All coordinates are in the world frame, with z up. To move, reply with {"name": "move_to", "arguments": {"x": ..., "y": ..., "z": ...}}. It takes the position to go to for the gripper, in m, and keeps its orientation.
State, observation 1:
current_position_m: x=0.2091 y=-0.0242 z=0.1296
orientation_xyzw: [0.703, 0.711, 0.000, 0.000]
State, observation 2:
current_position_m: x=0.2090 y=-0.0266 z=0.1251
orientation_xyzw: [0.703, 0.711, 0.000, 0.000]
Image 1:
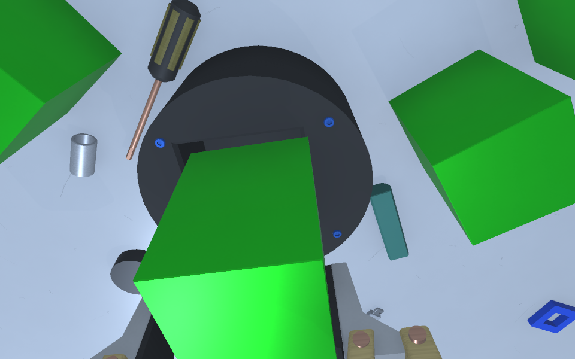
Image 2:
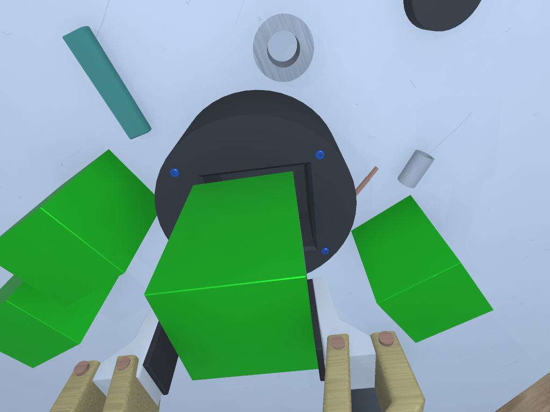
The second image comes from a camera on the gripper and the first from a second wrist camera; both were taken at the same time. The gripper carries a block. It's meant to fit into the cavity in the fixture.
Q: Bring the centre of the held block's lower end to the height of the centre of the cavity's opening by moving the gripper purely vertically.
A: {"name": "move_to", "arguments": {"x": 0.2090, "y": -0.0266, "z": 0.1219}}

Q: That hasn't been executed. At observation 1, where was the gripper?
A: x=0.2091 y=-0.0242 z=0.1296

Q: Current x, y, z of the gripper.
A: x=0.2090 y=-0.0266 z=0.1251
